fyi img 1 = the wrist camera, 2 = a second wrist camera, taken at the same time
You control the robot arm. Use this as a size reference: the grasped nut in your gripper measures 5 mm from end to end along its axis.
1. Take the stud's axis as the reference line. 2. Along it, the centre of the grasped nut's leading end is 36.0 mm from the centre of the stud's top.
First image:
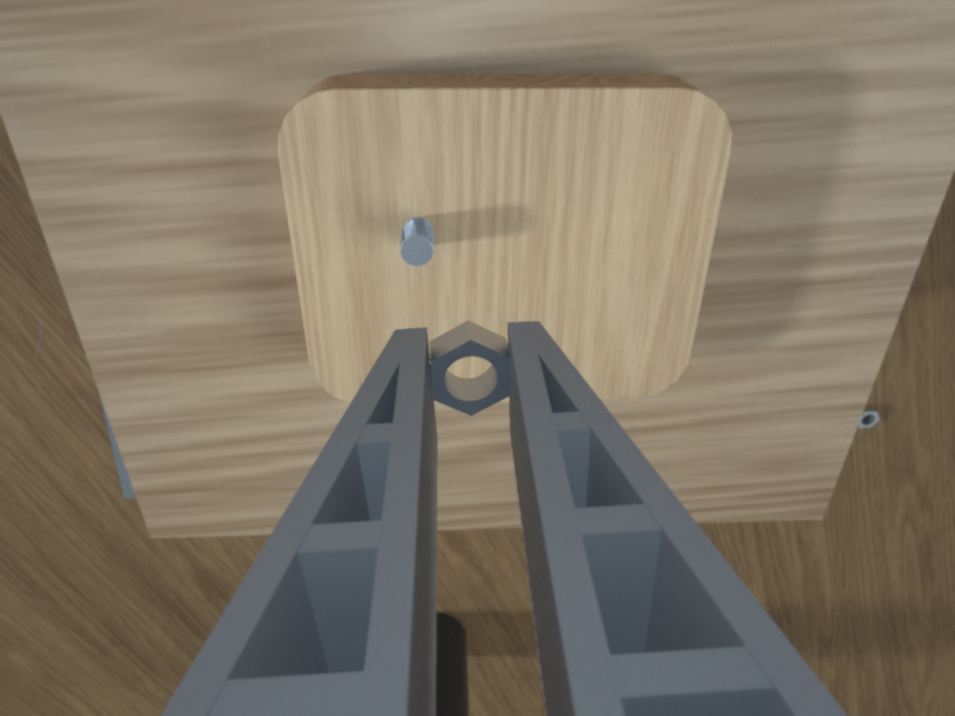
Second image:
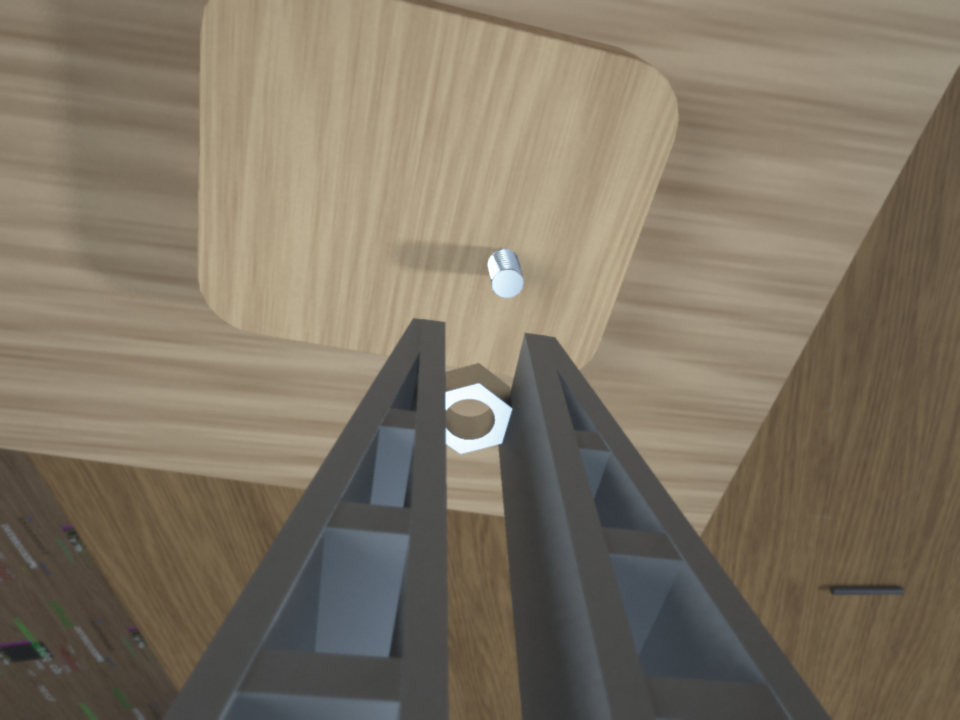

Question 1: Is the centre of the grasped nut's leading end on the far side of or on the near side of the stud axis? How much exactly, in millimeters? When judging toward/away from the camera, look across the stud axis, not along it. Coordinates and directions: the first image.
1 mm to the near side
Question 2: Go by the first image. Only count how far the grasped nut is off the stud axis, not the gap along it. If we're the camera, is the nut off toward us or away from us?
toward us
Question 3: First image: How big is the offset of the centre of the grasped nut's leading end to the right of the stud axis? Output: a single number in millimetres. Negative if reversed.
8
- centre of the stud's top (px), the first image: (416, 251)
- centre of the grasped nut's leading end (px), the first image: (468, 357)
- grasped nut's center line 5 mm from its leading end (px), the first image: (471, 378)
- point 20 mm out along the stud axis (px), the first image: (412, 305)
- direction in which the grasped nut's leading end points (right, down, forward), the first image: [-0.08, -0.53, 0.85]
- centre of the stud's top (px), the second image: (507, 283)
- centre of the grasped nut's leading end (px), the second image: (469, 396)
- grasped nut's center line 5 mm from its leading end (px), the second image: (469, 419)
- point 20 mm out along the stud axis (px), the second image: (517, 340)
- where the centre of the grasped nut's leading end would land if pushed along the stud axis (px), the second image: (463, 279)
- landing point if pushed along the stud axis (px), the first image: (461, 247)
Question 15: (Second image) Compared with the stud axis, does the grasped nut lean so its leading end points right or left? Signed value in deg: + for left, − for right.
-2
